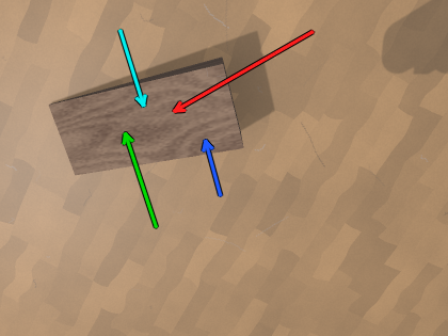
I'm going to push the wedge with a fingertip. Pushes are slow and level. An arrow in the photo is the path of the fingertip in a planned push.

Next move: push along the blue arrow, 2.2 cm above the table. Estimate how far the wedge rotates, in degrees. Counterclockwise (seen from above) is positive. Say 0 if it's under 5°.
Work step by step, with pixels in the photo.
The push goes from [220, 195] to [205, 141].
In the photo, it goes mostly up.
The center of mass is at [167, 115]. Projected to the push's height, it's at [165, 120].
The push's line passes right of the center of mass.
Pushing up, right of the center of mass, turns it counterclockwise.
Answer: 13
